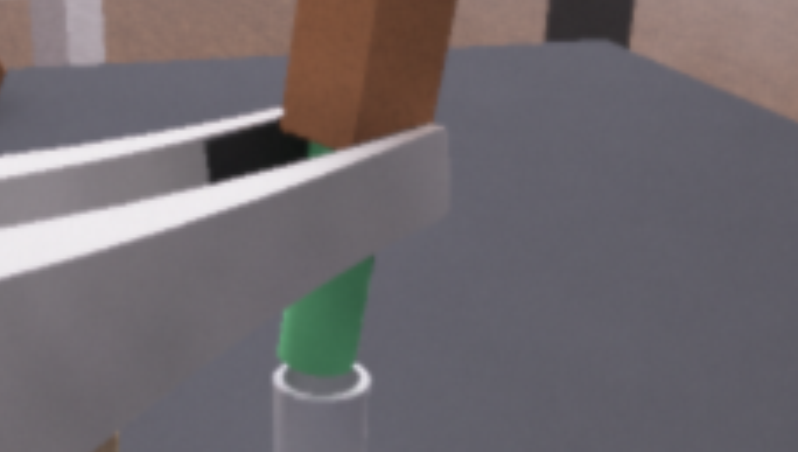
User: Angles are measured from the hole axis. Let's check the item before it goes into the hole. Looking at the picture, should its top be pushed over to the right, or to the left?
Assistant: Left
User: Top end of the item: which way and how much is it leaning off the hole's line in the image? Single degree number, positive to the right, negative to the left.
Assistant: 7°
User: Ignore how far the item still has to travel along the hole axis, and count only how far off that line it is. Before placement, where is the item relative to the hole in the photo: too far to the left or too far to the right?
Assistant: It's too far to the left.
